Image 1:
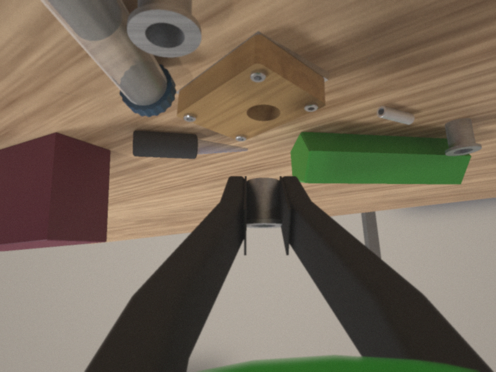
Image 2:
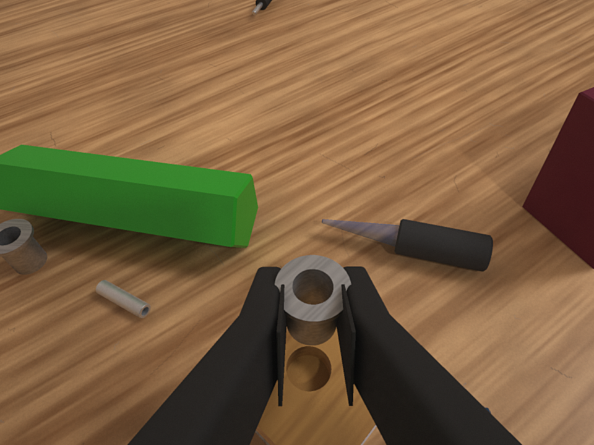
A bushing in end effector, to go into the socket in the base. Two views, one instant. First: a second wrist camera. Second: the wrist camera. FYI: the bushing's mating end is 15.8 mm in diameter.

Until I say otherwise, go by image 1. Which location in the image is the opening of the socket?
(263, 113)

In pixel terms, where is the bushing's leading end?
(263, 181)

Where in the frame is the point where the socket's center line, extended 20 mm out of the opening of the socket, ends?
(263, 150)

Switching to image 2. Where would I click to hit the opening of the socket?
(308, 368)

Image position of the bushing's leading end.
(311, 321)

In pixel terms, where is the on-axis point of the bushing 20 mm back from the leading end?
(312, 288)

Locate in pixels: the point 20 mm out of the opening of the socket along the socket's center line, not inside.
(311, 348)

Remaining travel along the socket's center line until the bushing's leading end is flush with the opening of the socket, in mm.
34.4 mm

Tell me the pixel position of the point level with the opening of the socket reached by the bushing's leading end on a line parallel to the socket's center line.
(307, 359)

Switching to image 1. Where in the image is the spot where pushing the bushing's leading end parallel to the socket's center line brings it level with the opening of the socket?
(263, 116)

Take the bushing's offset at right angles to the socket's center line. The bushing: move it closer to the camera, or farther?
Closer

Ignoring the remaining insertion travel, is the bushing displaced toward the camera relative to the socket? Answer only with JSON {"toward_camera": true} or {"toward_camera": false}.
{"toward_camera": false}

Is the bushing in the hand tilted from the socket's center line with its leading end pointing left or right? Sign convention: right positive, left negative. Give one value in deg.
-1

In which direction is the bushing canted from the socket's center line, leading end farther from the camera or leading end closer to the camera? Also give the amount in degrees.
closer, 3 deg

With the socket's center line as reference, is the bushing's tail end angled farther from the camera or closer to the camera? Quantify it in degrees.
farther, 3 deg
